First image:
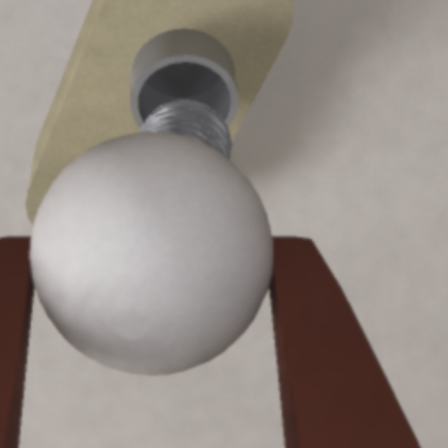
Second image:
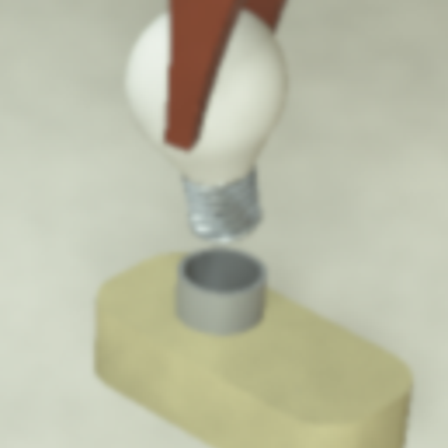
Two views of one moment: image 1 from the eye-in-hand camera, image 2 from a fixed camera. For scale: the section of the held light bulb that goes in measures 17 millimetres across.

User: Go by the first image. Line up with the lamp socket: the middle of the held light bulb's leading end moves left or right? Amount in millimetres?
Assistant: 0.0 mm
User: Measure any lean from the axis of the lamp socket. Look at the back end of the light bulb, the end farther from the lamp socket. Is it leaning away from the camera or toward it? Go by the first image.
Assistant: Toward it
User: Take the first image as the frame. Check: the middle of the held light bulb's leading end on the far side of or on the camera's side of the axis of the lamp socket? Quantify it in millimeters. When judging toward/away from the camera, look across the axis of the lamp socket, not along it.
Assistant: 0.0 mm
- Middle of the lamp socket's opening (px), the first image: (184, 103)
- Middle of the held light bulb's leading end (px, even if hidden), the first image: (186, 140)
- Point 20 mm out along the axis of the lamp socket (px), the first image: (187, 162)
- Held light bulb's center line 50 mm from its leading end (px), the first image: (137, 299)
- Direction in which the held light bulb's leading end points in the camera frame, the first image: [0.16, -0.47, 0.87]
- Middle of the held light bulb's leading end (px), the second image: (225, 222)
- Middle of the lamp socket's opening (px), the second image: (222, 271)
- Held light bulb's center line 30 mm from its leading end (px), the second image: (210, 114)
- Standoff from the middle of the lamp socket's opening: 12.9 mm
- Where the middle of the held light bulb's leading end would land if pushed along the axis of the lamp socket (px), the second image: (222, 270)
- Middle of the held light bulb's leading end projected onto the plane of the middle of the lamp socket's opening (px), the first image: (184, 103)
